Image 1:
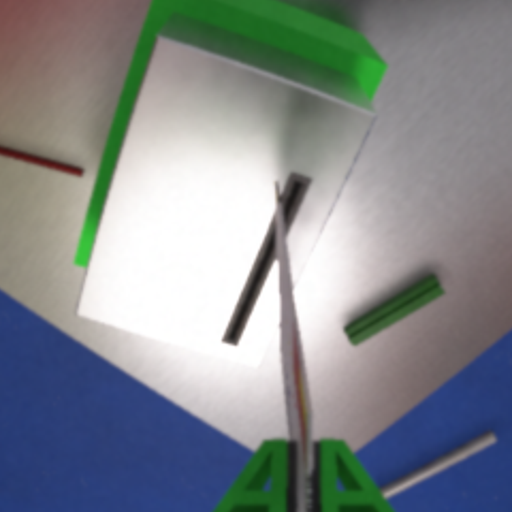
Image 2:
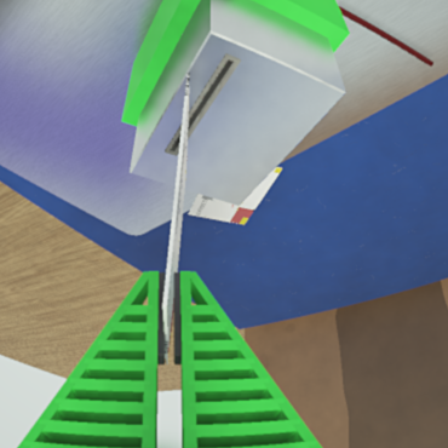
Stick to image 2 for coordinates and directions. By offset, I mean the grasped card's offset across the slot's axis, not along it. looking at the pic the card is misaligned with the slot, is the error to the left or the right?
to the left
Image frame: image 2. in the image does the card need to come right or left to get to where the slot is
right
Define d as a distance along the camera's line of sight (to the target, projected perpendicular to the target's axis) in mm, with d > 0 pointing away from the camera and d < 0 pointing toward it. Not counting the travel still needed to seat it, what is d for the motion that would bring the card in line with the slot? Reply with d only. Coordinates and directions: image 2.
-2.5
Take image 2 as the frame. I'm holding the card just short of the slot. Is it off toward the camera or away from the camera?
It's off away from the camera.
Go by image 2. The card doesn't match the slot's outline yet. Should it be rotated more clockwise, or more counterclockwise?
It should be rotated more clockwise.
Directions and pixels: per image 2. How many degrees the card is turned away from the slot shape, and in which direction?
23° counterclockwise
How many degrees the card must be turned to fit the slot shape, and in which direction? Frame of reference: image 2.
23° clockwise
